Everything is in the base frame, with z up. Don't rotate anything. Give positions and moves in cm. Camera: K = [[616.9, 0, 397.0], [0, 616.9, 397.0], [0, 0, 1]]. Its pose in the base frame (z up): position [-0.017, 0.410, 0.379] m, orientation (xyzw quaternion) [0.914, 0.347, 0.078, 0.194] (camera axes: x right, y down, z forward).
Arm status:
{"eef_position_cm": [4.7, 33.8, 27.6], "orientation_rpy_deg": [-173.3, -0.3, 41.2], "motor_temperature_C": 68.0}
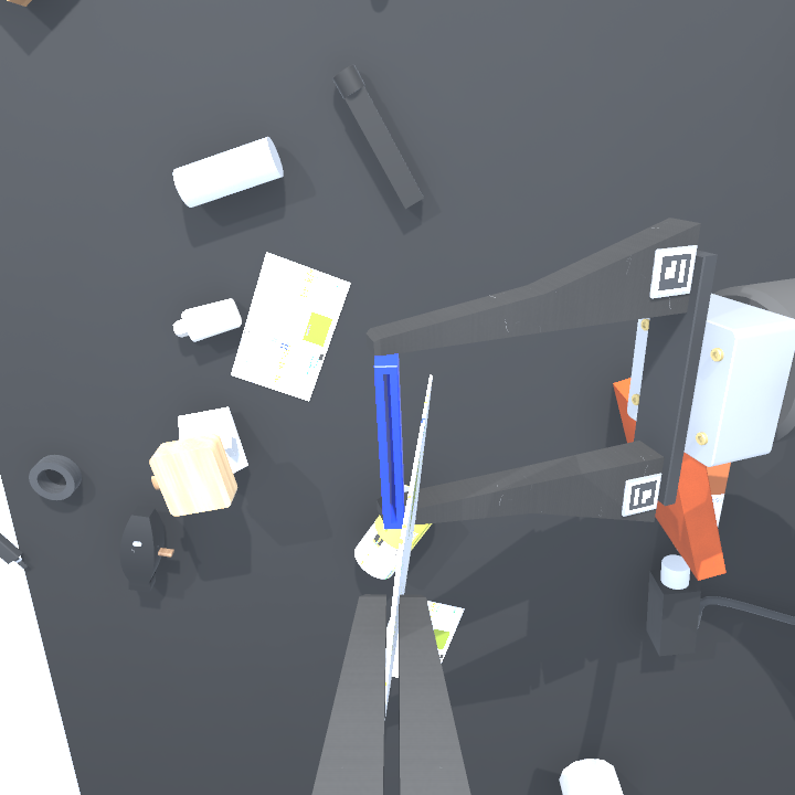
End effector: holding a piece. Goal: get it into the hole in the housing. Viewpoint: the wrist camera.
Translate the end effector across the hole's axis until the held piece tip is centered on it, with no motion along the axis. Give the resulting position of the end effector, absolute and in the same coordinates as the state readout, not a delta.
[4.0, 33.1, 27.6]
